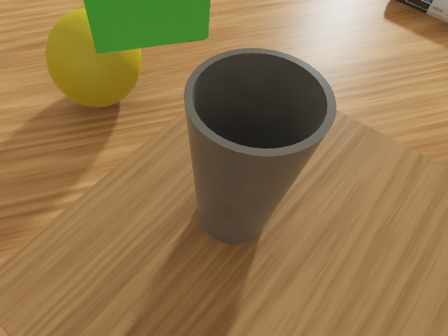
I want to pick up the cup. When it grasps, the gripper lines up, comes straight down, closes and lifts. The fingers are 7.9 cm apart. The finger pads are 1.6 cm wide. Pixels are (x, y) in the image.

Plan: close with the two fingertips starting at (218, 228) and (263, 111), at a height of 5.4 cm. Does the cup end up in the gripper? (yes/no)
yes
